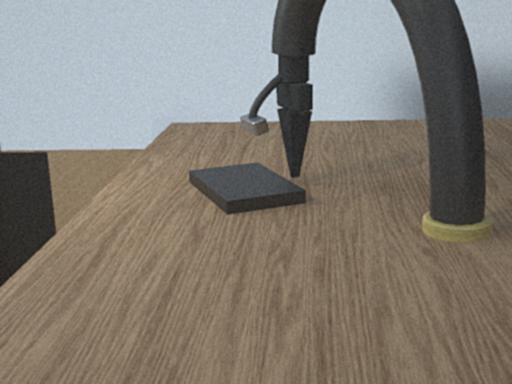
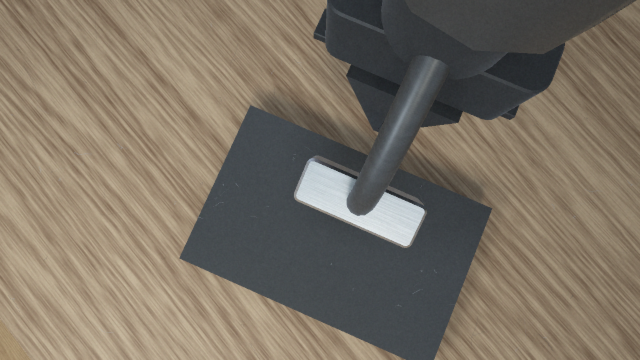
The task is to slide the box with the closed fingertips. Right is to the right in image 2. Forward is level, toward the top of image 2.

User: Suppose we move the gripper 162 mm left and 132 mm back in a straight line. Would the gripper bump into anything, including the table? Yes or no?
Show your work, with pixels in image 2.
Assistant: Path of the gripper's tip: [379, 123] to [170, 291]
Height above the table: 14 mm to 14 mm
After 24 mm, a finger hits the box at [358, 151].
Answer: Yes
